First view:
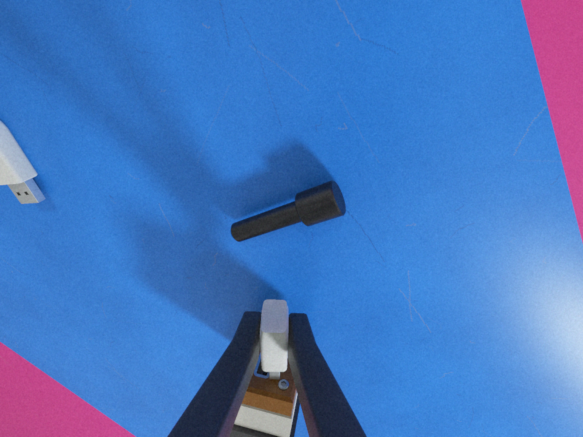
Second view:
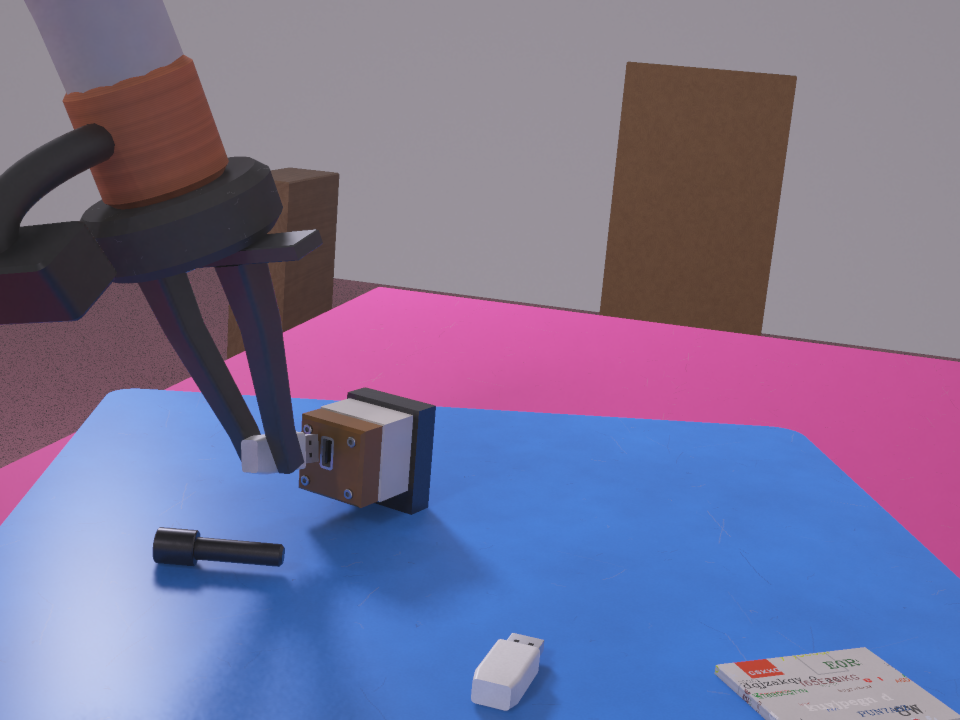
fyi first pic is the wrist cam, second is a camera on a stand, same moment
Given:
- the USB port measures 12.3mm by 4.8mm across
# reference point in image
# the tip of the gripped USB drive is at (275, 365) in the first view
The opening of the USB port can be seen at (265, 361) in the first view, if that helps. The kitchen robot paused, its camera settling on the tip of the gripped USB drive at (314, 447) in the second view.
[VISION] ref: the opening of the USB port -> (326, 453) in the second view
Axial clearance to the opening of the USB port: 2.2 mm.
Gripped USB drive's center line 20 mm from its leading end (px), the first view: (274, 344)
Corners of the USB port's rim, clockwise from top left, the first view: (264, 348), (273, 351), (266, 376), (256, 373)
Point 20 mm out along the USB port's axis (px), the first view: (266, 335)
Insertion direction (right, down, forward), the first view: [-0.07, 0.83, 0.55]
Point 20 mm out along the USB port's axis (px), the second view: (296, 463)
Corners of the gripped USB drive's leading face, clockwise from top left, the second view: (310, 433), (318, 433), (319, 461), (311, 461)
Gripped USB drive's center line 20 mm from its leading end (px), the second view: (284, 451)
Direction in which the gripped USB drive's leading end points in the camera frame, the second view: [0.51, -0.03, 0.86]
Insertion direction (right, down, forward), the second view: [0.54, -0.16, 0.83]
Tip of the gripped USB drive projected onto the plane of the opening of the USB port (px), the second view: (318, 446)
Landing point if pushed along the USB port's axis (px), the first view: (275, 368)
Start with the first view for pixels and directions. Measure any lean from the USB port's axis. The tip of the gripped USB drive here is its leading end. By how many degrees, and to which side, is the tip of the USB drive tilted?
2.2° to the right
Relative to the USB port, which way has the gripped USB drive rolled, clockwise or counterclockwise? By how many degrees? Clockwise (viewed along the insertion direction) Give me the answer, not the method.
12.2 deg counterclockwise
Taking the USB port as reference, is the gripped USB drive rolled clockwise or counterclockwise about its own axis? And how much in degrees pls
12.2 deg counterclockwise
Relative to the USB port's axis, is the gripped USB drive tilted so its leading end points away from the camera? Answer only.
Yes
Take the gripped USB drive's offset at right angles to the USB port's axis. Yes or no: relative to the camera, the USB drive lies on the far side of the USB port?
No
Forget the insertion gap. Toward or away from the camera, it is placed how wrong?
Too much toward the camera
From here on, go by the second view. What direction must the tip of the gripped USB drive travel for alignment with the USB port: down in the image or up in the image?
Down
